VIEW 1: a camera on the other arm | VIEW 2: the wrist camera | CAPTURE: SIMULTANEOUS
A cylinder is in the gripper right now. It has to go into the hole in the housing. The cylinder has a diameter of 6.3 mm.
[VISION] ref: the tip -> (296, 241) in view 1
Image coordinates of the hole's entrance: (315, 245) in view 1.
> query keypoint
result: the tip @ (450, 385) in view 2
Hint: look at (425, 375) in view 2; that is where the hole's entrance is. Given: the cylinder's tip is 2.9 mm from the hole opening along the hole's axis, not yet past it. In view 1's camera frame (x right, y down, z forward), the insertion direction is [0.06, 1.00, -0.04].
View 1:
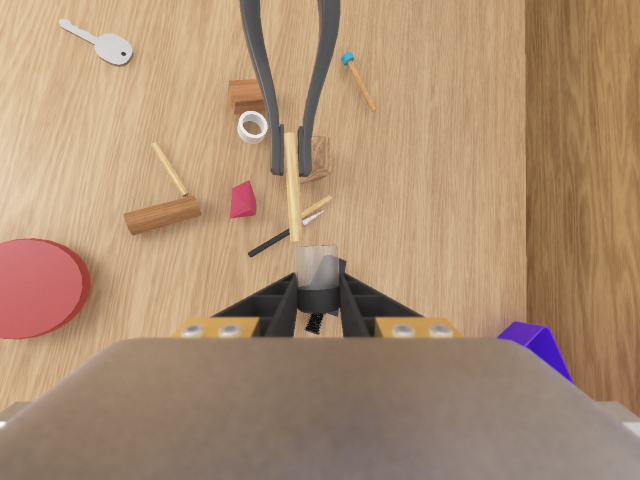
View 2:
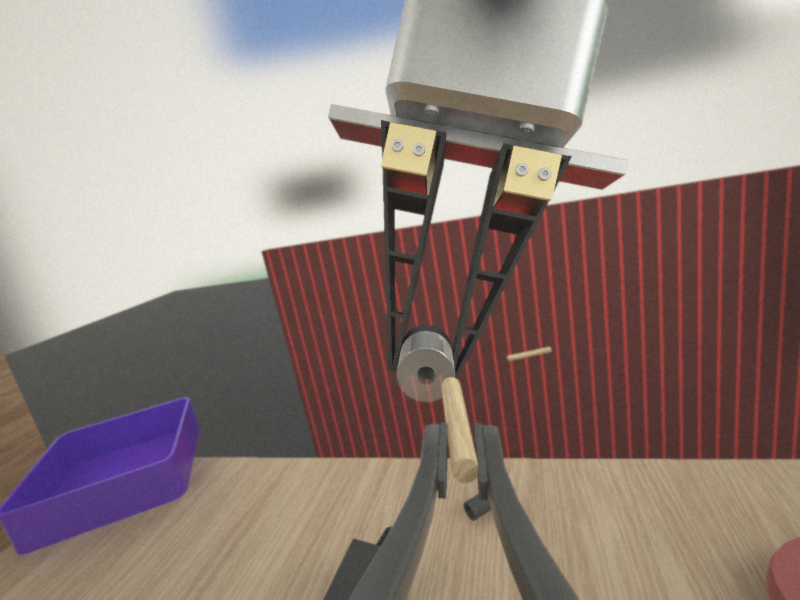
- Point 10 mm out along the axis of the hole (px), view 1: (314, 225)
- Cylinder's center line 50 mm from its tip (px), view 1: (290, 137)
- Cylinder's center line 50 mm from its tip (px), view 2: (464, 468)
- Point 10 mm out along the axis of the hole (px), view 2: (425, 387)
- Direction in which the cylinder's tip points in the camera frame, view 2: [0.05, -0.19, 0.98]
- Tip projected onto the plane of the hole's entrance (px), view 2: (450, 382)
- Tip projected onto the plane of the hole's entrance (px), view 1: (297, 247)

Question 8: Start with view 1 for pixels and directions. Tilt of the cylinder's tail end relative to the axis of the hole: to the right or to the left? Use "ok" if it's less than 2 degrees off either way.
ok

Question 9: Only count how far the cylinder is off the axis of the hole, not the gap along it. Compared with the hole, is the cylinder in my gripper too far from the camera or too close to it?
It's too far from the camera.

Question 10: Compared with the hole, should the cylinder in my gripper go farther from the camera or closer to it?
It should go closer to the camera.

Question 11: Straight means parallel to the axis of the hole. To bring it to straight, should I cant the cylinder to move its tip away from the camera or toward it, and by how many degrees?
Tip toward the camera, 3°

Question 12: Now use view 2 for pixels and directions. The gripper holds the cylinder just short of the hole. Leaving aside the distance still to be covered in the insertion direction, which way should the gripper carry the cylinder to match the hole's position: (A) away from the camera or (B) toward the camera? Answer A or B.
B

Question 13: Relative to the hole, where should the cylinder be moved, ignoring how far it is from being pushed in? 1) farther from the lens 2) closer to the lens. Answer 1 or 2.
2
